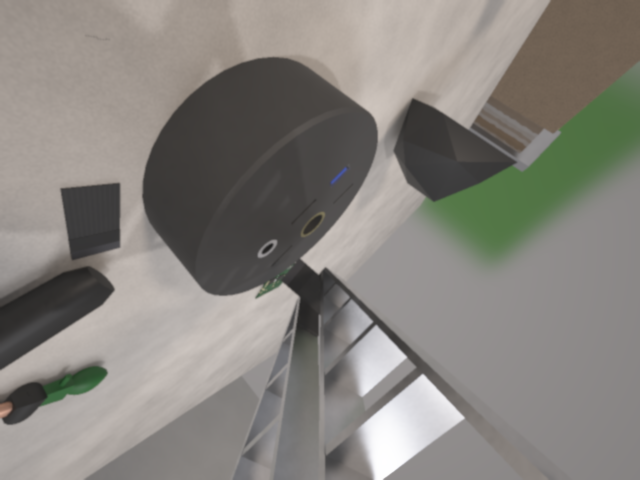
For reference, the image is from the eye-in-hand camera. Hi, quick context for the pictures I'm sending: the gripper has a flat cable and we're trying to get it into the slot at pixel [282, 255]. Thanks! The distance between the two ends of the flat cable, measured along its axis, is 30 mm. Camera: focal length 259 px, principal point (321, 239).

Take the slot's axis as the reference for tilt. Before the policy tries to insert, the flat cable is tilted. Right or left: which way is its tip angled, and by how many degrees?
Left, 5 degrees

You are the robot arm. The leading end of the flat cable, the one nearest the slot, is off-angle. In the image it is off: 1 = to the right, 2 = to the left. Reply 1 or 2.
2

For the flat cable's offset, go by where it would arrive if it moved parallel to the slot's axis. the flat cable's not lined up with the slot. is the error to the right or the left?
to the left

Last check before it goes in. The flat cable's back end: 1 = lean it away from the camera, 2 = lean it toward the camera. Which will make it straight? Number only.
2

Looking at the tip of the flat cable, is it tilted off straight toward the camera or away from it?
Toward

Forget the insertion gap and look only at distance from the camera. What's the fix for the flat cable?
Move it away from the camera.
